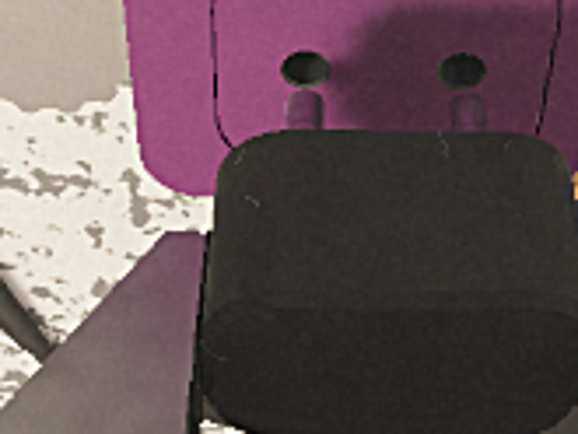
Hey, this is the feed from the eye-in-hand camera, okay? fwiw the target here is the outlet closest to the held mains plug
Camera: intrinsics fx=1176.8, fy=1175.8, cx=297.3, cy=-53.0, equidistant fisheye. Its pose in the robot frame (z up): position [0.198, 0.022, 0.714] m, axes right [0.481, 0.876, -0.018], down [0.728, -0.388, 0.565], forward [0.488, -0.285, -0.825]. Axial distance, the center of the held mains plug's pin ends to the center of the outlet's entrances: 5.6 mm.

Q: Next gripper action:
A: It's lined up and straight, so push it straight in.

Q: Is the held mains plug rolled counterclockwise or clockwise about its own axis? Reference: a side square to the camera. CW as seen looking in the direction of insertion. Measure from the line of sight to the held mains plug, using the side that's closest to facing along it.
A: clockwise

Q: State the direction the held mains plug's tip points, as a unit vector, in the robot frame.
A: [0.00, 0.00, -1.00]

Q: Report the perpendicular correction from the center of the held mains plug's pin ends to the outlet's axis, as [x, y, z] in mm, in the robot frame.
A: [0.0, 0.0, 0.0]
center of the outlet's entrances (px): (384, 71)
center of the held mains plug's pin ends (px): (385, 102)
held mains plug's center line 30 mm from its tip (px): (397, 302)
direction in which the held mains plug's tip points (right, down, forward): [0.02, -0.56, 0.82]
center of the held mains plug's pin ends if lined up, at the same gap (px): (385, 102)
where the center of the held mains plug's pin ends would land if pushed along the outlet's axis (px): (384, 71)
